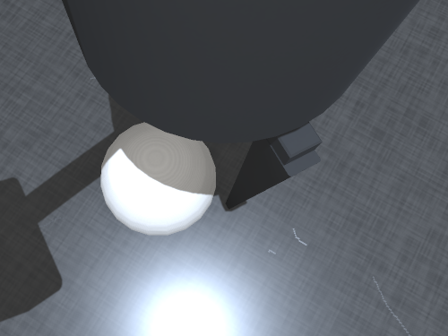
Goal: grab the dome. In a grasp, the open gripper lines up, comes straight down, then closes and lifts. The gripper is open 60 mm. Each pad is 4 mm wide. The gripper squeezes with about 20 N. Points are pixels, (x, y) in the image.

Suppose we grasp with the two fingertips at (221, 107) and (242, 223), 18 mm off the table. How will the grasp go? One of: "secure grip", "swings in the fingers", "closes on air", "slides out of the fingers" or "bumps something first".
closes on air
